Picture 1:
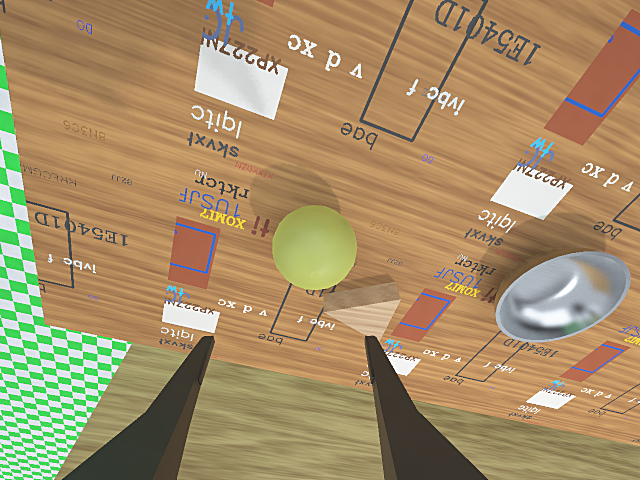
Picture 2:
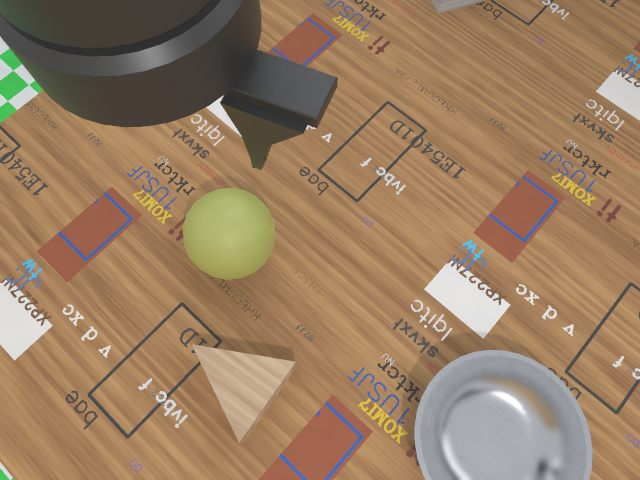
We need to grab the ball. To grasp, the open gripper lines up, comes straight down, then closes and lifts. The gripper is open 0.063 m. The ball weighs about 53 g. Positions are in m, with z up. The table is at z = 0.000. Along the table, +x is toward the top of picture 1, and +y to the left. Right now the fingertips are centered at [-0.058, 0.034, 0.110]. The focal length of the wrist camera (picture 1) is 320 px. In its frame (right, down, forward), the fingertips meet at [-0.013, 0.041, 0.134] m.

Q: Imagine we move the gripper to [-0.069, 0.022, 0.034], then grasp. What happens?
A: It's held firmly, and lifts cleanly.
